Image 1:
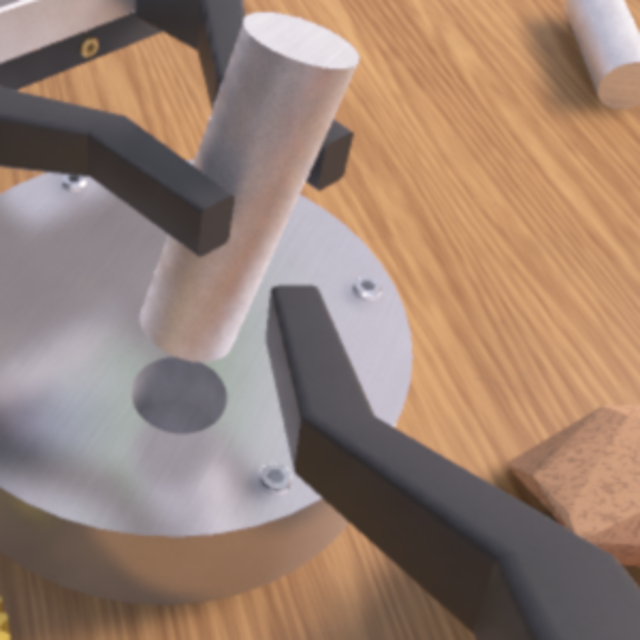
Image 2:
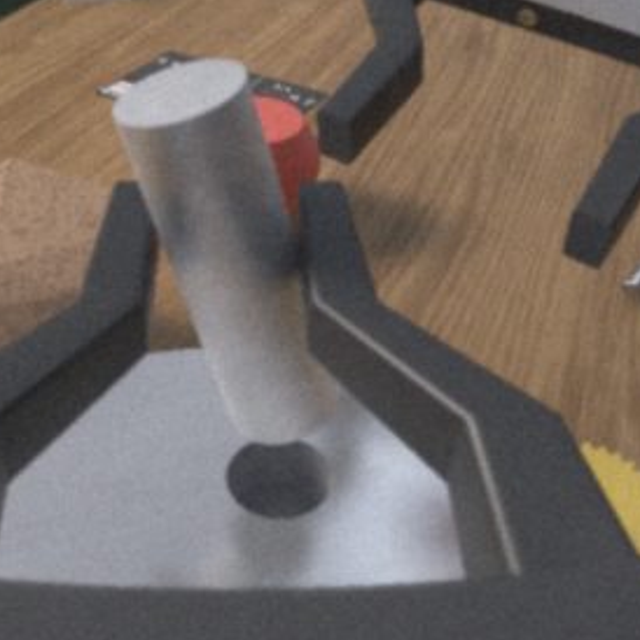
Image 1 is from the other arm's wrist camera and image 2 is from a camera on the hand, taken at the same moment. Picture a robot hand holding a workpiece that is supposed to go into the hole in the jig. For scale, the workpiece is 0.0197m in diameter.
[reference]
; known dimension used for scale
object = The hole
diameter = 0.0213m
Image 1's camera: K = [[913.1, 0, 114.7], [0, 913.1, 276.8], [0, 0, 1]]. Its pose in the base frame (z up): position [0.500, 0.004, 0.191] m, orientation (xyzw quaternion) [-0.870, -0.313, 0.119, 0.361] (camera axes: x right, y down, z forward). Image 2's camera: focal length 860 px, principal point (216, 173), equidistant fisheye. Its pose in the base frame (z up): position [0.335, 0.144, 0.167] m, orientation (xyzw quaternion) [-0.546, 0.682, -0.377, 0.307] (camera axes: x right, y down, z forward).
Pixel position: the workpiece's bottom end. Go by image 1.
(186, 328)
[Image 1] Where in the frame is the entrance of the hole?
(179, 394)
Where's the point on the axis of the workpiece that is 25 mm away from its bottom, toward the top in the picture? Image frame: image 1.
(225, 229)
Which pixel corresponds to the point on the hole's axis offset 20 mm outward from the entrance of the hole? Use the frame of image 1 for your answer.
(185, 334)
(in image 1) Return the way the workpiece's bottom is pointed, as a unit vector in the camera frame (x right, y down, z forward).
[-0.25, 0.77, 0.58]
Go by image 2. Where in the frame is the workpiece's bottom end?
(284, 402)
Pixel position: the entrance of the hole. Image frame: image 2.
(279, 476)
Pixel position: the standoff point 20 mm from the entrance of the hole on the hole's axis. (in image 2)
(284, 409)
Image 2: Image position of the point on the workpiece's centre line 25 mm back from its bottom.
(249, 299)
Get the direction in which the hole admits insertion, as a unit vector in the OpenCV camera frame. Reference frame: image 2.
[0.01, 0.85, 0.53]
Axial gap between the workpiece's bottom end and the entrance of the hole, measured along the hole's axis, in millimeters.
21.9 mm
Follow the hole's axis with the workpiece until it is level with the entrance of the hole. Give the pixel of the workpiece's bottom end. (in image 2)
(279, 476)
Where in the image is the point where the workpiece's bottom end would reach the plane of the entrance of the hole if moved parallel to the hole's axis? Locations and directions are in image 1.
(178, 393)
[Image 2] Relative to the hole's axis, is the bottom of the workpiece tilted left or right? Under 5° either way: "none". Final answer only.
right
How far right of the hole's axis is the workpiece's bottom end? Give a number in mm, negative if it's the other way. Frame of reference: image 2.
0.0
